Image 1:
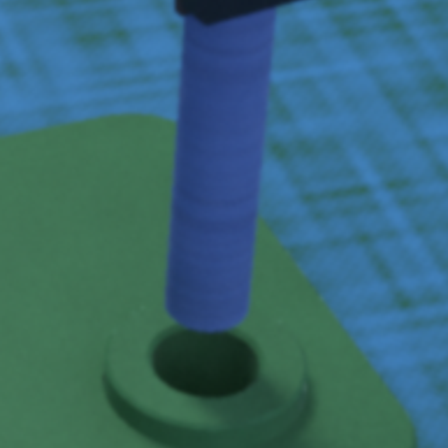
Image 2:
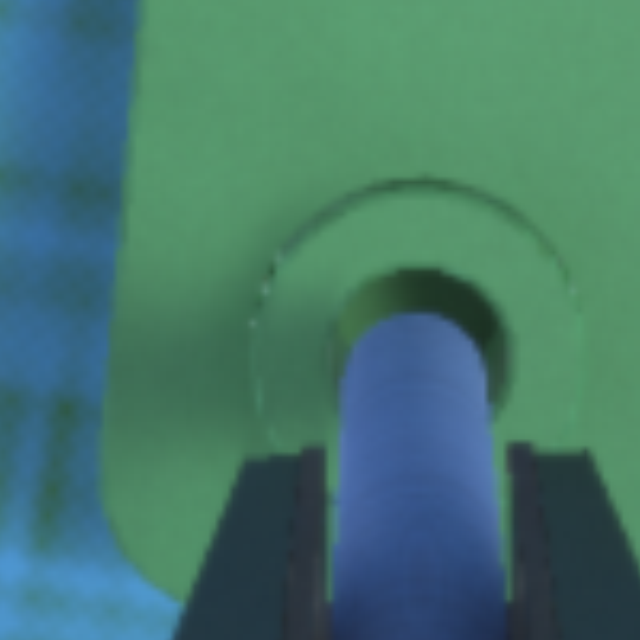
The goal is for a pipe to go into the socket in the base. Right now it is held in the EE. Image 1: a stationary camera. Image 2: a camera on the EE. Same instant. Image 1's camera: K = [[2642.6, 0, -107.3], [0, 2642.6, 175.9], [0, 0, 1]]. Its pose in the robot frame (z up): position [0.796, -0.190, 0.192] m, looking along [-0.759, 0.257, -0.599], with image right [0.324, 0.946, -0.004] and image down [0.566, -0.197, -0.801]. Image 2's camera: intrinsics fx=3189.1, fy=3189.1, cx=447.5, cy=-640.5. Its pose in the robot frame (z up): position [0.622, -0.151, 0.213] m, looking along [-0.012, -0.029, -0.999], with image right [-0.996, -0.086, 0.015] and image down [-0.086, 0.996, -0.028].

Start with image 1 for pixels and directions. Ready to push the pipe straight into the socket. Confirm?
Yes. It's lined up and straight, so slide it straight in.
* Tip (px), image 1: (206, 304)
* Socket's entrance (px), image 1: (205, 358)
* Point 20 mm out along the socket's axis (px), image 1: (220, 198)
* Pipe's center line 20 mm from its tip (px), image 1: (219, 138)
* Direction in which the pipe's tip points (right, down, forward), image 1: [0.01, 0.80, 0.60]
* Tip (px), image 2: (414, 384)
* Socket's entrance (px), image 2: (418, 359)
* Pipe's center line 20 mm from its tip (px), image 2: (416, 497)
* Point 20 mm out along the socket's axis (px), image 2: (420, 466)
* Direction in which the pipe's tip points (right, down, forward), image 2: [-0.02, 0.03, 1.00]
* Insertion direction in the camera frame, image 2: [-0.01, 0.03, 1.00]
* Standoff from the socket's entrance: 7.4 mm
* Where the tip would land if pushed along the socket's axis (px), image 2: (414, 348)
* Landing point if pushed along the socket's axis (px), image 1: (201, 362)
